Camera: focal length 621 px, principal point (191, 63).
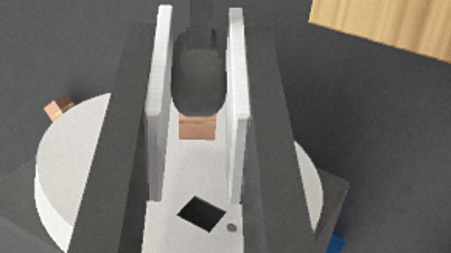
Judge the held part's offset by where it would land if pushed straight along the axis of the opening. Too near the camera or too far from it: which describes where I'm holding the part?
Too far from it.
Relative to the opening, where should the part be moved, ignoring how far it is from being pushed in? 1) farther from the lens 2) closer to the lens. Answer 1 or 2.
2
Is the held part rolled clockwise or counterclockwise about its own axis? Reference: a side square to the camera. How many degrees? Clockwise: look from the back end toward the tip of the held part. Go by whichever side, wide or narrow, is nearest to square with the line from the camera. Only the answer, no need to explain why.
counterclockwise, 2°
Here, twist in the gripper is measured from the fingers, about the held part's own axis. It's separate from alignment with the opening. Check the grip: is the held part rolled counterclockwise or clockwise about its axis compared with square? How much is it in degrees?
counterclockwise, 2°
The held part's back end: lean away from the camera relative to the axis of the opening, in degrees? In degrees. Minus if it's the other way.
-7
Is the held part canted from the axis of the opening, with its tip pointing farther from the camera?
yes
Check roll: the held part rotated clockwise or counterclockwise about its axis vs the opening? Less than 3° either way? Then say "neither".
counterclockwise
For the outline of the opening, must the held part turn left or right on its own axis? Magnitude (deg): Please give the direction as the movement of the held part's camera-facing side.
left, 30°
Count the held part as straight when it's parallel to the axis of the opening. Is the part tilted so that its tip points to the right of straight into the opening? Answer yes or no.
yes
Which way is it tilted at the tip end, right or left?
right
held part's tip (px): (196, 128)
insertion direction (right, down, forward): [-0.16, 0.87, 0.46]
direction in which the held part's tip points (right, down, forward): [-0.02, 0.83, 0.56]
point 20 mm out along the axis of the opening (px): (220, 129)
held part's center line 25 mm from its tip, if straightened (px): (221, 9)
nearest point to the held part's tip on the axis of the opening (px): (216, 146)
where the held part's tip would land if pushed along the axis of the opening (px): (183, 194)
